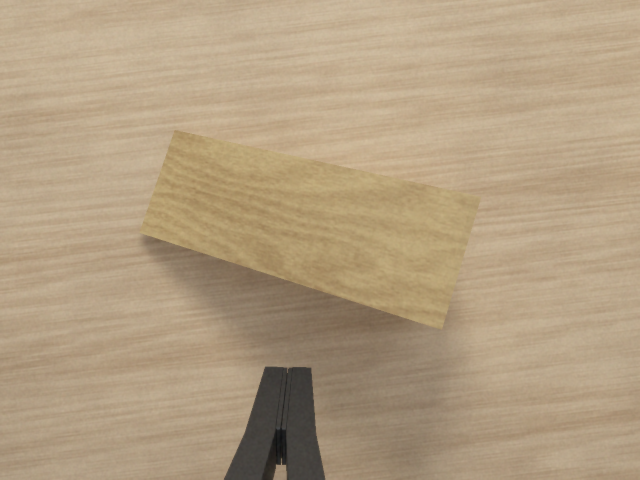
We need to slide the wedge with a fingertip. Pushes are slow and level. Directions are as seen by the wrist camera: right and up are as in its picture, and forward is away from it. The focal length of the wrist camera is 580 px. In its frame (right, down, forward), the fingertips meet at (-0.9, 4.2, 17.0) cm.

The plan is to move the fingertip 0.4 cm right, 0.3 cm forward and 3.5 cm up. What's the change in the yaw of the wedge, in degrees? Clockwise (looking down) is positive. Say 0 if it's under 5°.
6
